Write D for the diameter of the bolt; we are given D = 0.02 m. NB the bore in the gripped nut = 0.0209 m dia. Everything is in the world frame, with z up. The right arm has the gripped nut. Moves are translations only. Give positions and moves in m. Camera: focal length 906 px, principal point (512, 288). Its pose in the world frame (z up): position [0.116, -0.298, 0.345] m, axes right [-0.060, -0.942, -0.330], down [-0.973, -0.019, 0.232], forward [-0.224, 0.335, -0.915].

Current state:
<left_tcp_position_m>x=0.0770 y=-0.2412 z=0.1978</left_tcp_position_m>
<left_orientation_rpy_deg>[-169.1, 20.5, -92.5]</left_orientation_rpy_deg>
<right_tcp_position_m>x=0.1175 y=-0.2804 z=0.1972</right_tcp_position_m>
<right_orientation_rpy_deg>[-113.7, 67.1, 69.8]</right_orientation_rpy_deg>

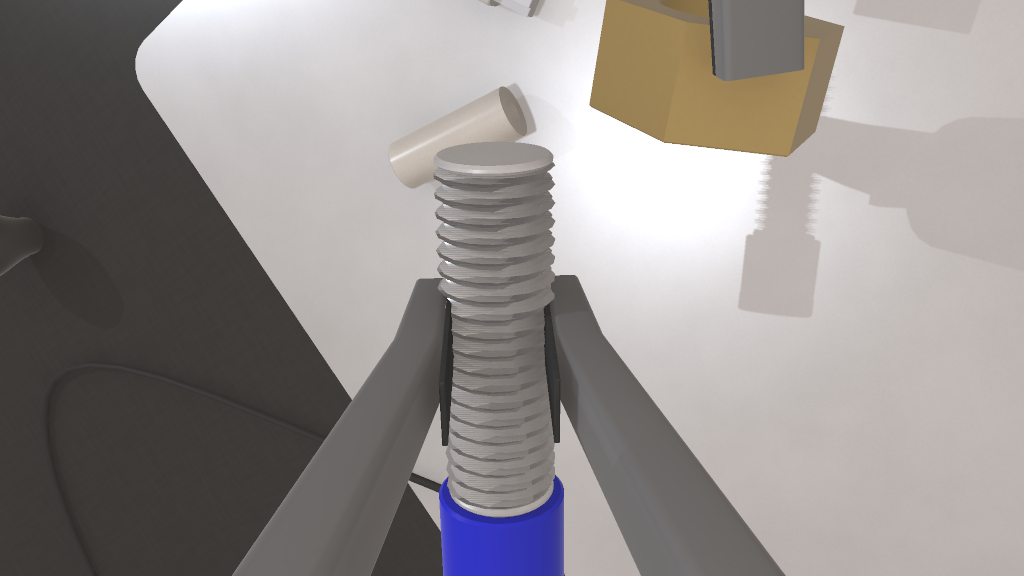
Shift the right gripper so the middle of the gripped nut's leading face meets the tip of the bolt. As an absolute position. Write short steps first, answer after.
Now at x=0.1175 y=-0.2804 z=0.1972
Move by x=-0.0031 y=0.0315 z=0.0122
x: 0.1175 - 0.0031 = 0.1144
y: -0.2804 + 0.0315 = -0.2489
z: 0.1972 + 0.0122 = 0.2094
Answer: x=0.1144 y=-0.2489 z=0.2094
